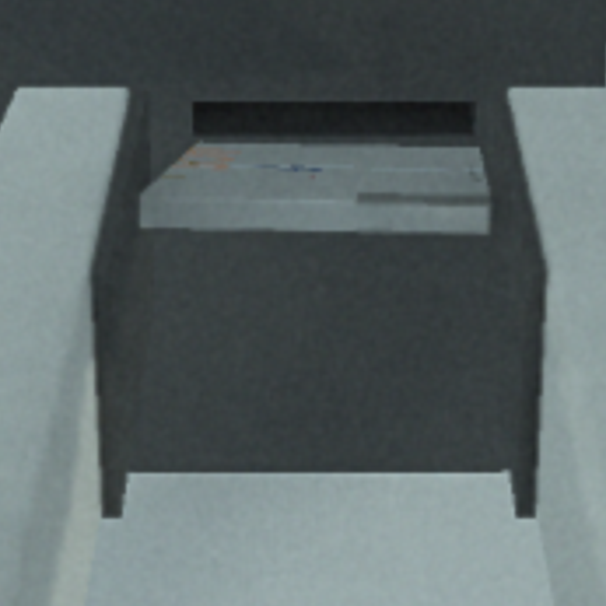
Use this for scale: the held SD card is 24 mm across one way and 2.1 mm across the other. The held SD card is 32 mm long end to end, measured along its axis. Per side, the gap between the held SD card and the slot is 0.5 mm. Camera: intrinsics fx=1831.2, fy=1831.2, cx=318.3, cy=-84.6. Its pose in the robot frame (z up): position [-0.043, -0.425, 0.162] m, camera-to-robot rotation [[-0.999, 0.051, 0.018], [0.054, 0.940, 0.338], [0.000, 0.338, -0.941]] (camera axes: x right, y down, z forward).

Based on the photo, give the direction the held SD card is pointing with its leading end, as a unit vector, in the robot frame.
[-0.04, 0.35, -0.94]

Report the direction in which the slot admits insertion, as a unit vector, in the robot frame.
[0.00, 0.00, -1.00]

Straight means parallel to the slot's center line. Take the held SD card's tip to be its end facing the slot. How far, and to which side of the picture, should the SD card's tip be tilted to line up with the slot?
3° to the left

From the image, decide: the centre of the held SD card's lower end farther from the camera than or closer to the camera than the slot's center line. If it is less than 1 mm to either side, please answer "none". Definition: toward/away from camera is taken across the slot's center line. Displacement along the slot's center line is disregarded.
none

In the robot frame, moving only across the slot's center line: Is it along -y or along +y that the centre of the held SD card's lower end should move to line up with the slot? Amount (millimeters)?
0 mm

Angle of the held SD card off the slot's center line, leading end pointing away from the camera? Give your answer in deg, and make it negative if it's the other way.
20

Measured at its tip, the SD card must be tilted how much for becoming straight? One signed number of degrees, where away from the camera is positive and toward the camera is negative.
-20°

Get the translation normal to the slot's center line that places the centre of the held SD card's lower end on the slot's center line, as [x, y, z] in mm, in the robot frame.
[0.3, 0.0, 0.0]
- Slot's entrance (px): (333, 119)
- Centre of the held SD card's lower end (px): (337, 157)
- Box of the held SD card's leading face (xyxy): [197, 142, 479, 172]
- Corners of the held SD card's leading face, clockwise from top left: (197, 142), (479, 147), (479, 172), (197, 166)
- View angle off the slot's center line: 26°
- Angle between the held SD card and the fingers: 20°
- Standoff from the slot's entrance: 7 mm
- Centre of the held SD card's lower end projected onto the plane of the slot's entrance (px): (336, 119)
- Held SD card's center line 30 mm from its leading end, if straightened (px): (341, 356)
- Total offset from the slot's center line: 0 mm
